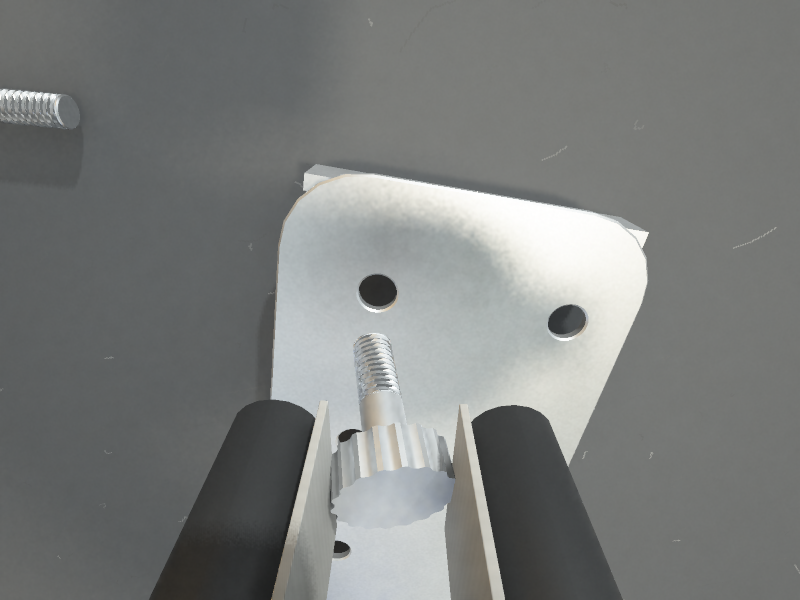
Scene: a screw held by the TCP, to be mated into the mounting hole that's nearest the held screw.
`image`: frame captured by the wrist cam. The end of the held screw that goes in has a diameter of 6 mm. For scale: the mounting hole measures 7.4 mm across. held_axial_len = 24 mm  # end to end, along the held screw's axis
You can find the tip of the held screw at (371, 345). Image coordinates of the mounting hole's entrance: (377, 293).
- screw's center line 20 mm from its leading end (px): (390, 466)
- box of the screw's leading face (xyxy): [353, 331, 390, 357]
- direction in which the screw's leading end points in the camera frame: [-0.16, -0.64, 0.75]
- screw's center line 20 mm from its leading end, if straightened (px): (360, 438)
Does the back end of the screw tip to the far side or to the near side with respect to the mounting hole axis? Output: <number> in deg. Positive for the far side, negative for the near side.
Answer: 14
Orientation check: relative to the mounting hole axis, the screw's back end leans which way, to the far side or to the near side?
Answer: far side
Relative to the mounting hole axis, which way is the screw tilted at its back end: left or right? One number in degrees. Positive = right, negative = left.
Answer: 11
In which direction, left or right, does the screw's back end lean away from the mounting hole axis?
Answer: right
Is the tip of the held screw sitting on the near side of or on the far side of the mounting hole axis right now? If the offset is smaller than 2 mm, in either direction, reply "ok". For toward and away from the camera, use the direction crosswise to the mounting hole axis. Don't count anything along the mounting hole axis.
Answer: ok
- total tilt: 18°
